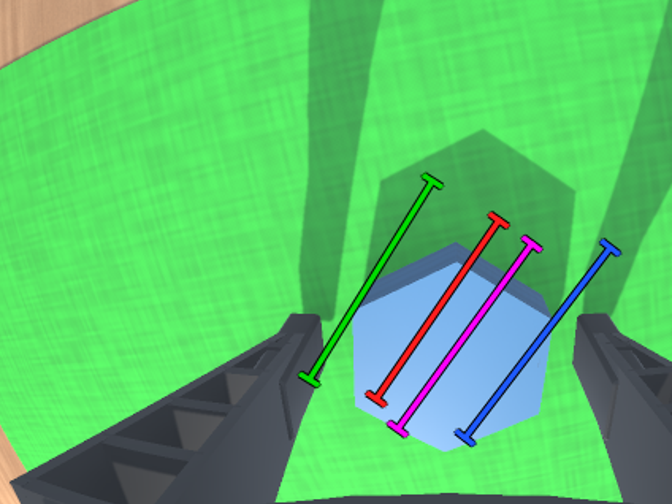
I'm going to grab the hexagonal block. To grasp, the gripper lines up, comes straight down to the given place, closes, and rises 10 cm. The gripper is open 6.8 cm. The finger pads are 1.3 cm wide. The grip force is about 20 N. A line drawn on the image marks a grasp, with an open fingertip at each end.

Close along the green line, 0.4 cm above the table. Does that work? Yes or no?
No
